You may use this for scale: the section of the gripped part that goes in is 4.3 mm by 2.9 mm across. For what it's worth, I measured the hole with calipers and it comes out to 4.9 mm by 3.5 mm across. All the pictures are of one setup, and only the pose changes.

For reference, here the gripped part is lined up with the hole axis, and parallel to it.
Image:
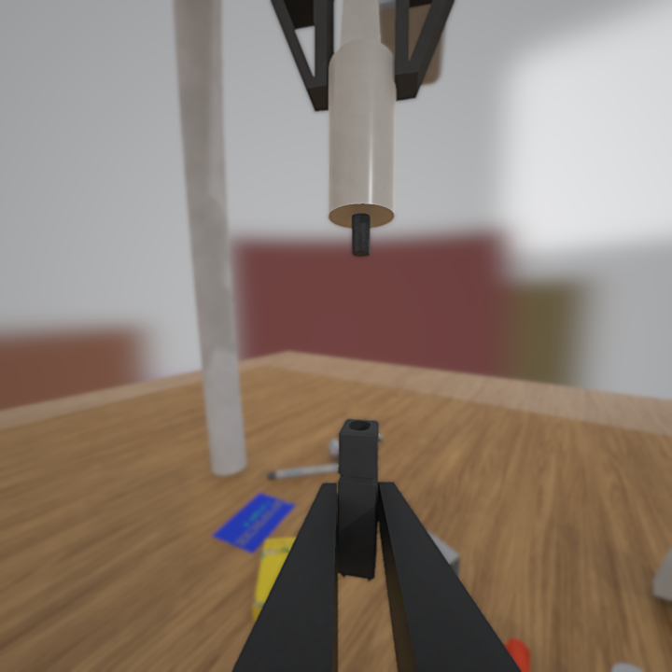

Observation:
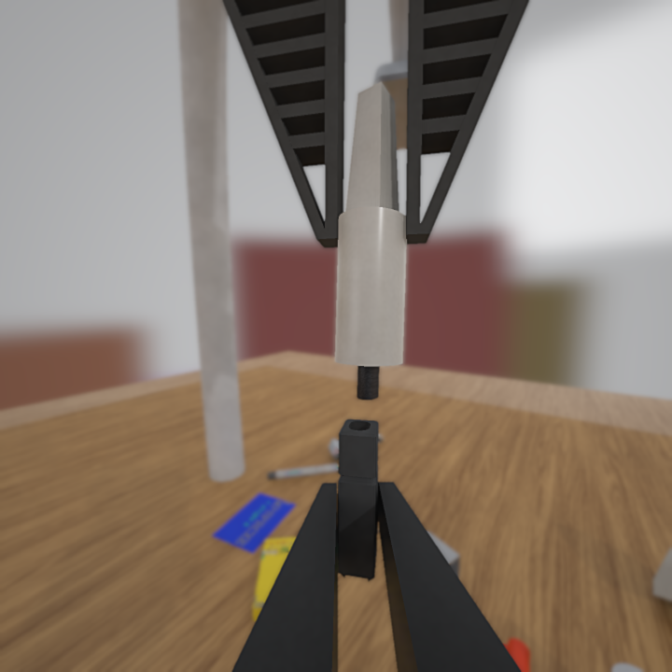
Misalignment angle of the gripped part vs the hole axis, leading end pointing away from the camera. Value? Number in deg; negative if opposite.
-1

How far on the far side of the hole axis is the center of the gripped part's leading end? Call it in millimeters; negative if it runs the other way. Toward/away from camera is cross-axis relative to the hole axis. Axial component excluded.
-1
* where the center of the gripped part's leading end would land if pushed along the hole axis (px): (367, 427)

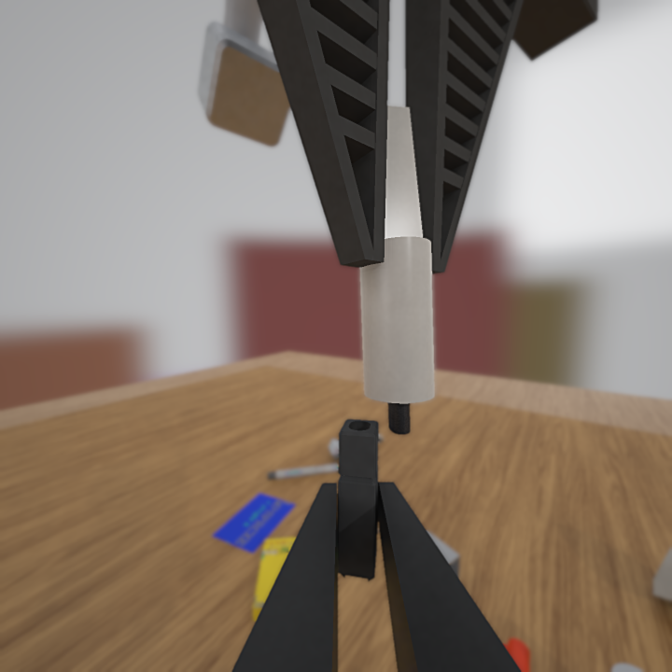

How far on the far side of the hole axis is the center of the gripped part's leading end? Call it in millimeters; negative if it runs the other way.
-2
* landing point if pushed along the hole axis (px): (399, 431)

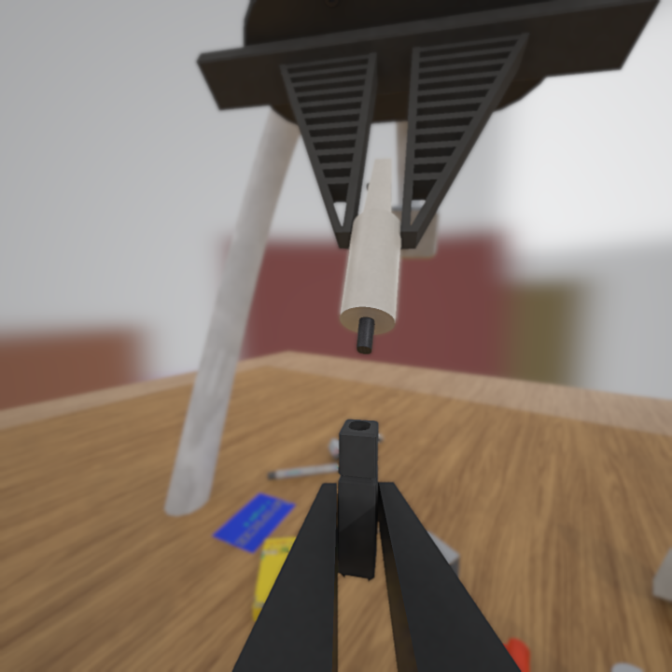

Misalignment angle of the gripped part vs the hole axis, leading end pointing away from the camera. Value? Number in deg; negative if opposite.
-26

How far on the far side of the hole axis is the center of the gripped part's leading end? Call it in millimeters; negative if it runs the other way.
5
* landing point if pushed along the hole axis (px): (363, 415)

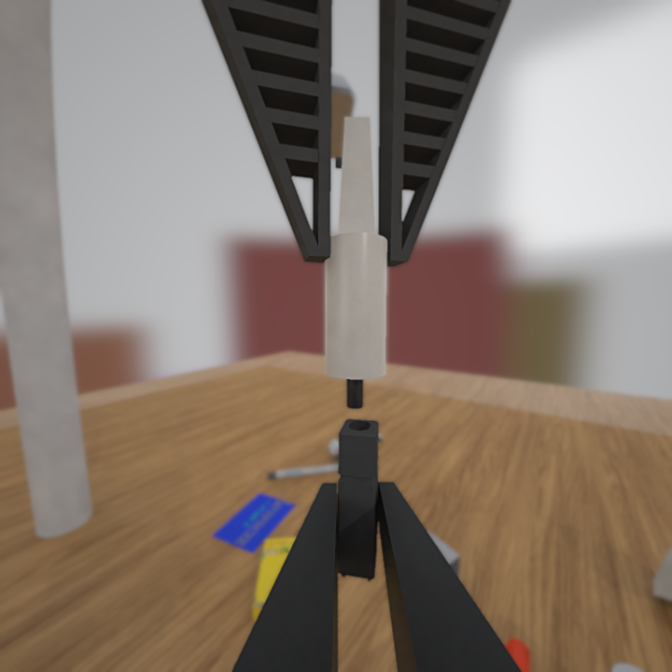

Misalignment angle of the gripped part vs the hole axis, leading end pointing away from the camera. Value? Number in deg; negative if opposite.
0

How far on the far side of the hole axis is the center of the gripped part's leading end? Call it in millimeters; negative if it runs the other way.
3
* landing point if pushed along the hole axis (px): (354, 419)

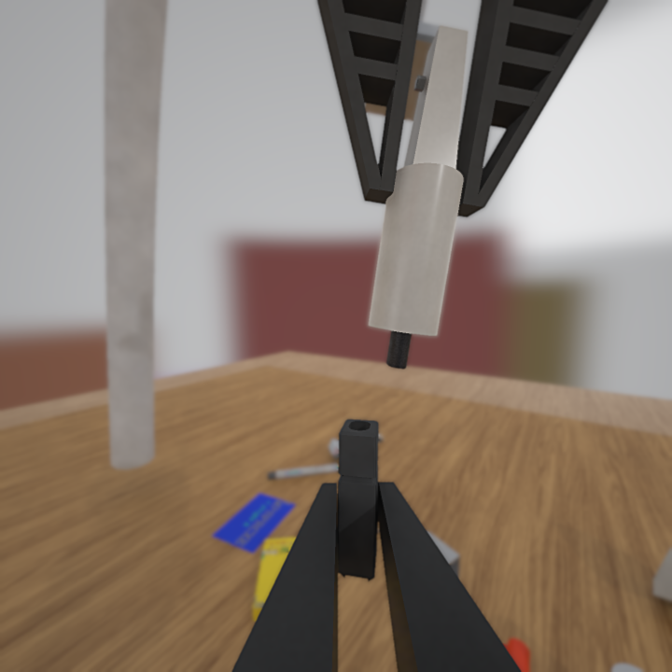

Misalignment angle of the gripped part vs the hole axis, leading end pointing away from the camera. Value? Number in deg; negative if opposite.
2

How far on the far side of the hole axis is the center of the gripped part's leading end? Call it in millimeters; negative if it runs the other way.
-1
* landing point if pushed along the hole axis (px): (395, 429)

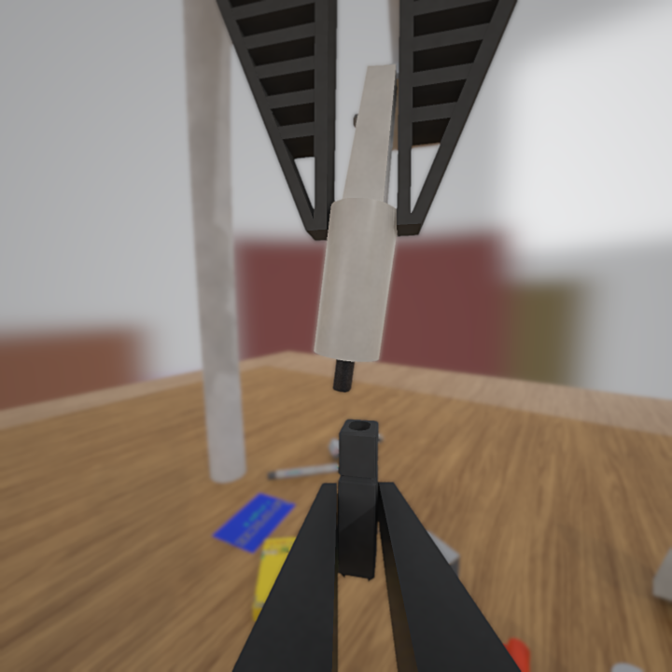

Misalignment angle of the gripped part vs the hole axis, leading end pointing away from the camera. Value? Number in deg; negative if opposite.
3

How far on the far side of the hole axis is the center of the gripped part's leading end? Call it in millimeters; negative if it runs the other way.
0
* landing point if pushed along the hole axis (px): (341, 425)

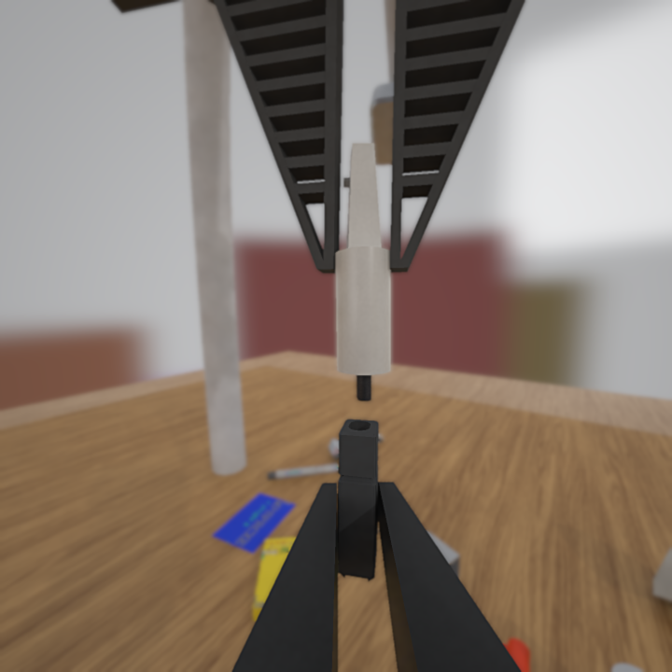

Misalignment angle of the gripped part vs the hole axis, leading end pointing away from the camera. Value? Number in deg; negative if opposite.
1

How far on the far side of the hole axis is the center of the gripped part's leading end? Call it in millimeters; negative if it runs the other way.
10
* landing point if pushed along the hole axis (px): (363, 409)
